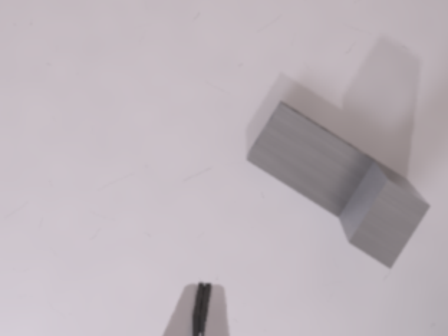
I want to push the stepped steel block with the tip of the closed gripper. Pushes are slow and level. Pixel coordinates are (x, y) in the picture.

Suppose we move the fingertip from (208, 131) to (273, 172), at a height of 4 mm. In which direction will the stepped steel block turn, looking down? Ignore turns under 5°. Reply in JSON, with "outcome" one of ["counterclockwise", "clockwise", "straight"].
{"outcome": "counterclockwise"}
